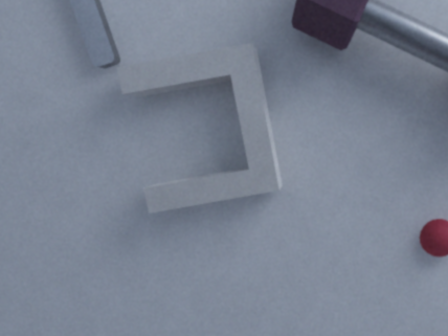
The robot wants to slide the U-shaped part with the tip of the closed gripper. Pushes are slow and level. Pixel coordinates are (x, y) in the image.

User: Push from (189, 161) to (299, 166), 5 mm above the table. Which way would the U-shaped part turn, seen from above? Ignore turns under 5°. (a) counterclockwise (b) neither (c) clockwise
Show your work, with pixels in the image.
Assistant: In the image, it goes mostly right.
The center of mass is at (217, 127).
The push's line passes below the center of mass.
Pushing right, below the center of mass, turns it counterclockwise.
Answer: a
